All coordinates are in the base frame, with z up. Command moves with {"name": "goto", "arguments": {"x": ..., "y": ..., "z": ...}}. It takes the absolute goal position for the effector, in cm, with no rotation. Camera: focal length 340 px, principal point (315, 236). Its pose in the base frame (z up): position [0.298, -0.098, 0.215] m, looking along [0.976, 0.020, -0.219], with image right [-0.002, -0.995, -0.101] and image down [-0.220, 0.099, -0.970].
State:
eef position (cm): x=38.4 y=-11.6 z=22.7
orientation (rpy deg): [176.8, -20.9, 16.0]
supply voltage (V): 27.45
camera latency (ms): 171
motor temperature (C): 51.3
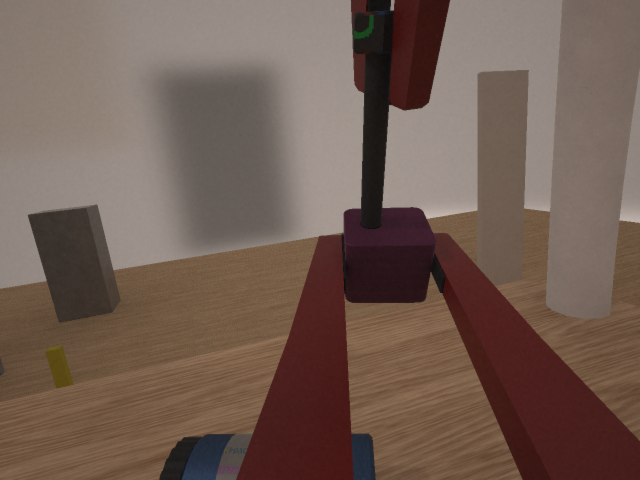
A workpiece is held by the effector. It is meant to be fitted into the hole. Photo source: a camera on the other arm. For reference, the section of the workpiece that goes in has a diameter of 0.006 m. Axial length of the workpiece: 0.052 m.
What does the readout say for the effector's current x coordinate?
38.4 cm
